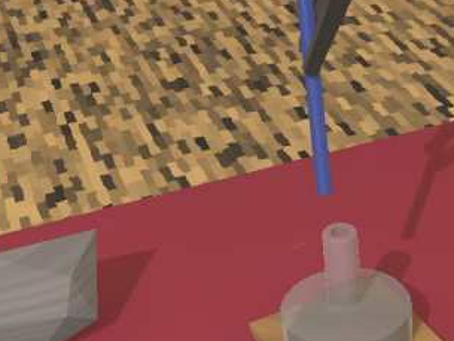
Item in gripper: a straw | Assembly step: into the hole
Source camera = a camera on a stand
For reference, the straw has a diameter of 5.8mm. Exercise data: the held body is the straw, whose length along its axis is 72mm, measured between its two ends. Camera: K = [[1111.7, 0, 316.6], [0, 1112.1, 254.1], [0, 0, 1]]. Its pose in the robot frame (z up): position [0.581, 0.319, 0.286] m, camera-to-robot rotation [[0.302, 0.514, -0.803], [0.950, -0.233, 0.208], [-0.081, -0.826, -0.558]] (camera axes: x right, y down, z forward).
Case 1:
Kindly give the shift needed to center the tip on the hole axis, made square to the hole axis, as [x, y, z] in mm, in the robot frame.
[-7.0, 6.4, 0.0]
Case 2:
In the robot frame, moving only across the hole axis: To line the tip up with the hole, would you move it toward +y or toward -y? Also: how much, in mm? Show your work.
Move to the right ≈ 4.3 mm, along [0.27, 0.96, 0.00]
Move away from the viewer ≈ 8.4 mm, along [-0.96, 0.27, 0.00]
y: 4.3 × 0.96 + 8.4 × 0.27 = 6.4 mm
So: +y, 6.4 mm
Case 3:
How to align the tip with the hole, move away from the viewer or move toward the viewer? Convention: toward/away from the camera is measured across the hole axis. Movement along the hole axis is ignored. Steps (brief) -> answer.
Tip at [324, 193], hole at [339, 231]
Gap along the axis ≈ 22.6 mm
Pushed straight in, it lands at [329, 244]
Its miss has a component of 12.2 px toward the viewer
Scale that way ≈ 1.45 px/mm
Offset = 12.2 / 1.45 = 8.4 mm
So: Away
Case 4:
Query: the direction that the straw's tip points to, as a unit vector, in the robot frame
[0.33, -0.08, -0.94]
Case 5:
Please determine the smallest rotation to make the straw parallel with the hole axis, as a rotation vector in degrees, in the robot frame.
[5, 19, 0]
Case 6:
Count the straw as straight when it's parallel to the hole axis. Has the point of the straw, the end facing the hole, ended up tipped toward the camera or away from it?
Toward the camera
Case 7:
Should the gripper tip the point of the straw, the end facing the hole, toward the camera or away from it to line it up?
Away from it
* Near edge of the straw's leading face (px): [324, 194]
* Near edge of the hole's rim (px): [340, 236]
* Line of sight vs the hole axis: 57°
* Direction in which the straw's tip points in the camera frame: [0.10, 0.96, 0.24]
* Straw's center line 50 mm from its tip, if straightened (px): [313, 66]
